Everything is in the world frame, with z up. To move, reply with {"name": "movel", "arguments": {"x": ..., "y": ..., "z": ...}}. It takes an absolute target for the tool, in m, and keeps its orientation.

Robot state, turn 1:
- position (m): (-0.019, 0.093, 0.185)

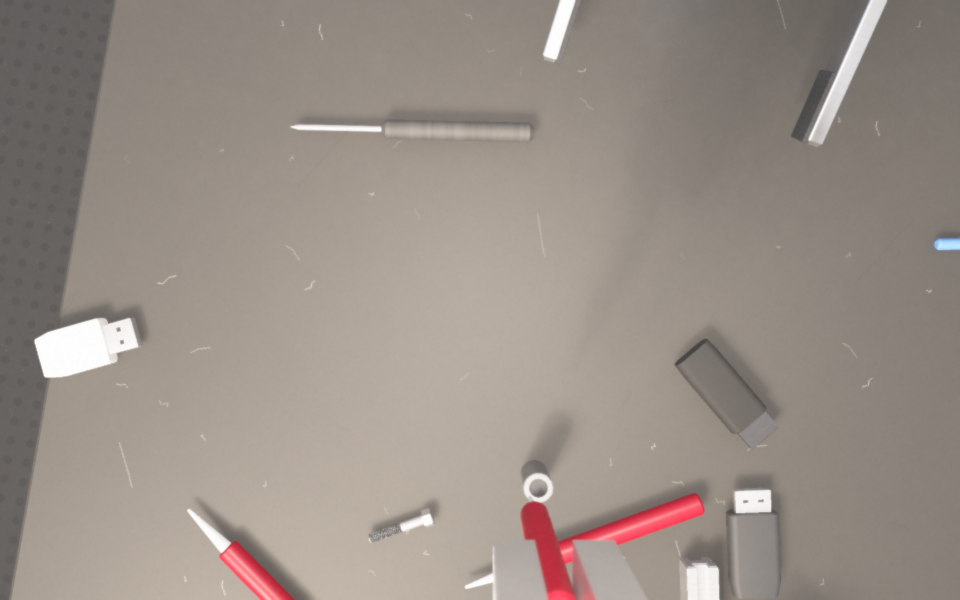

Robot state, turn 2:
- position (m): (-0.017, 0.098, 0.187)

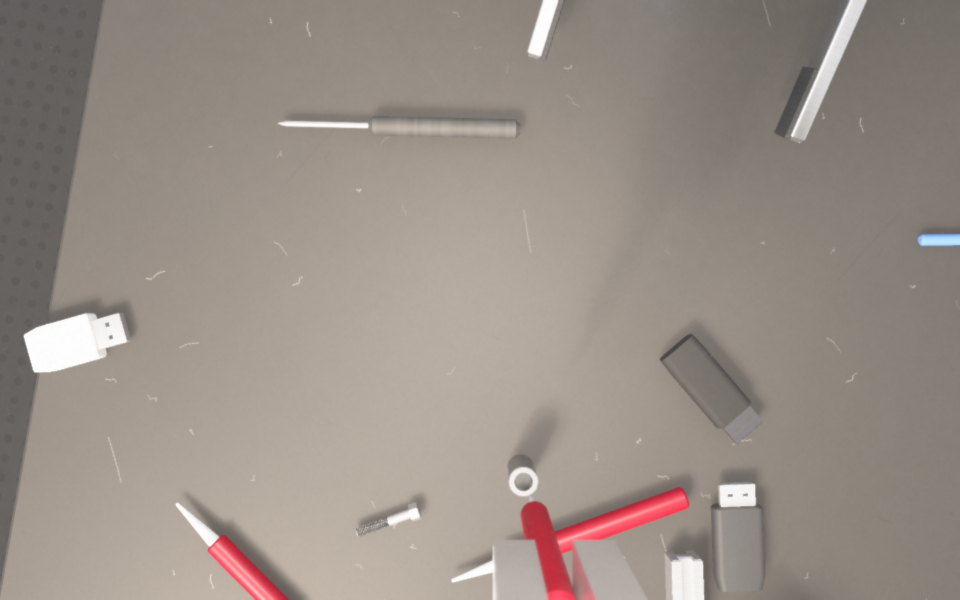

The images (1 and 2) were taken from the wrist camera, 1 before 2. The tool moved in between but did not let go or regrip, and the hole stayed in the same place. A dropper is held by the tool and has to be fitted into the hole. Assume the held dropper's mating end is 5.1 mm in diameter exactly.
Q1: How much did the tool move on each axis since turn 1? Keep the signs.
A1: (0.002, 0.005, 0.002)
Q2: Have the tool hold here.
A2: {"name": "movel", "arguments": {"x": -0.017, "y": 0.098, "z": 0.187}}
